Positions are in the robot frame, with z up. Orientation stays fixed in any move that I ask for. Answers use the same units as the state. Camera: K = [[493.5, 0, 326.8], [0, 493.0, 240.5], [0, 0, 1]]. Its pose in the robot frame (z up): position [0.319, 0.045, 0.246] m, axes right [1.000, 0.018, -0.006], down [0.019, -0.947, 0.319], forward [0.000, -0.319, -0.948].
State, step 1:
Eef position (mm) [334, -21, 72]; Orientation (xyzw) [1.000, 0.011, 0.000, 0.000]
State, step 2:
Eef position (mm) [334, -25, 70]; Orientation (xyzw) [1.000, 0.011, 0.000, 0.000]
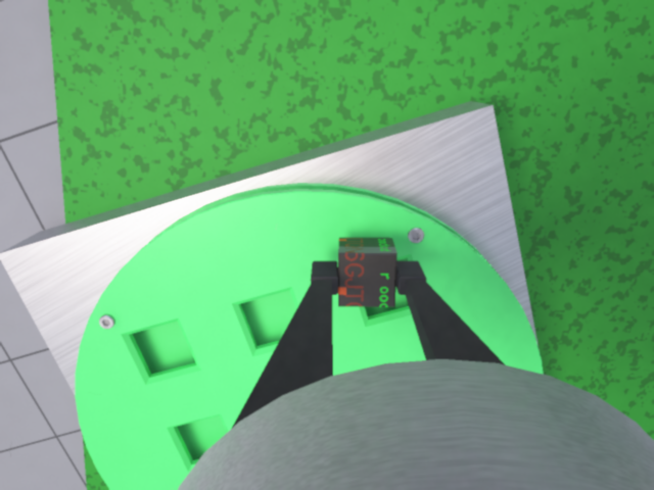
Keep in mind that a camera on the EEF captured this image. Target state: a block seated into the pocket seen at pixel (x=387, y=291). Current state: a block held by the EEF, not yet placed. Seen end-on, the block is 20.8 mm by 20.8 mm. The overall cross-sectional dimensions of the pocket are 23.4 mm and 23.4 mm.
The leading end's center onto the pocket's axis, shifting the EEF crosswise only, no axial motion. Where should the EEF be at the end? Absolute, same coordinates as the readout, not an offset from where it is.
[345, -41, 70]

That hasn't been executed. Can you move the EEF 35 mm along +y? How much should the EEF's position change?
[0, 35, 0]
